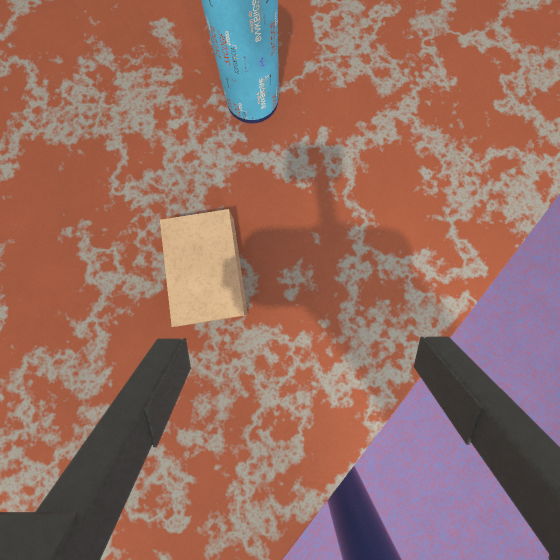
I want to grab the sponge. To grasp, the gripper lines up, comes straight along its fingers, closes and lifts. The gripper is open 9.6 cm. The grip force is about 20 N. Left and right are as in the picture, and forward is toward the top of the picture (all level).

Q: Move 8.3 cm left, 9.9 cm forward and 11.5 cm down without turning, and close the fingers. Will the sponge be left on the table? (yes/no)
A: no

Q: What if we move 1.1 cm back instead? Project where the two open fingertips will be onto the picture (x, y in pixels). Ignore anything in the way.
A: [187, 379] and [418, 377]

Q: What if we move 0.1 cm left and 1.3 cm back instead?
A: [184, 385] and [416, 383]
